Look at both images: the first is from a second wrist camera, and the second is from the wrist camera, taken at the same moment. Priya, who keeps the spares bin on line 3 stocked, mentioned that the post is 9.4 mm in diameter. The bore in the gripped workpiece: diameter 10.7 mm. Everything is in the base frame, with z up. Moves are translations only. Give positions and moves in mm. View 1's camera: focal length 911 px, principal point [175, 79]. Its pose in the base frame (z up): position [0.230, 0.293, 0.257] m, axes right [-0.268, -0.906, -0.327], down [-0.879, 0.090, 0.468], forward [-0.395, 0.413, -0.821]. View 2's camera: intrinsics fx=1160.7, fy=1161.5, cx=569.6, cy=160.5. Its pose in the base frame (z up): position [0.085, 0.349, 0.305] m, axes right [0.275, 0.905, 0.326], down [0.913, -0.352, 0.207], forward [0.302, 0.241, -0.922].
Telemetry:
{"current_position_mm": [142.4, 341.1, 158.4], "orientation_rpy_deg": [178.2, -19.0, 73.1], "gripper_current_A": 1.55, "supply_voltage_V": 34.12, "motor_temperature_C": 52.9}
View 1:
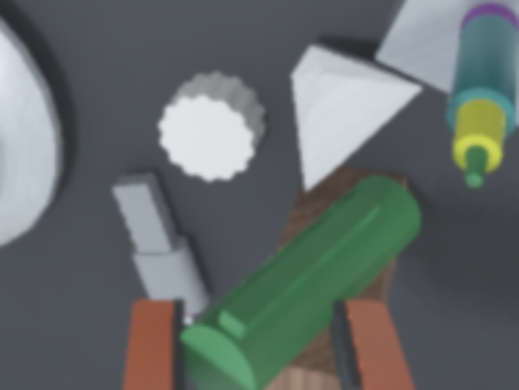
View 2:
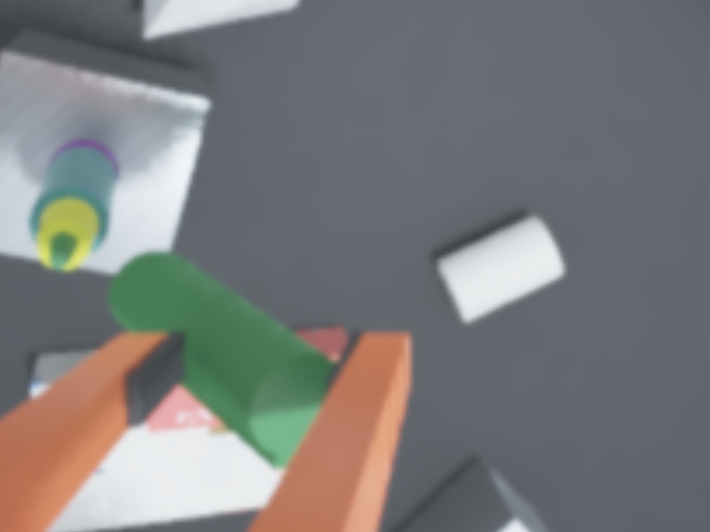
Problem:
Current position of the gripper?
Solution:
[142.4, 341.1, 158.4]
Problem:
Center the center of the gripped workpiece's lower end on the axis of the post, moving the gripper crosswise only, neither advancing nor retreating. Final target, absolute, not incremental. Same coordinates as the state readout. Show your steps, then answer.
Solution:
Now at [142.4, 341.1, 158.4]
Move by [-5.4, -12.9, 0.0]
x: 142.4 - 5.4 = 137.0
y: 341.1 - 12.9 = 328.2
z: 158.4 + 0.0 = 158.4
Answer: [137.0, 328.2, 158.4]
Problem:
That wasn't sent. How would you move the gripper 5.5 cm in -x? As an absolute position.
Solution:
[87.4, 341.1, 158.4]
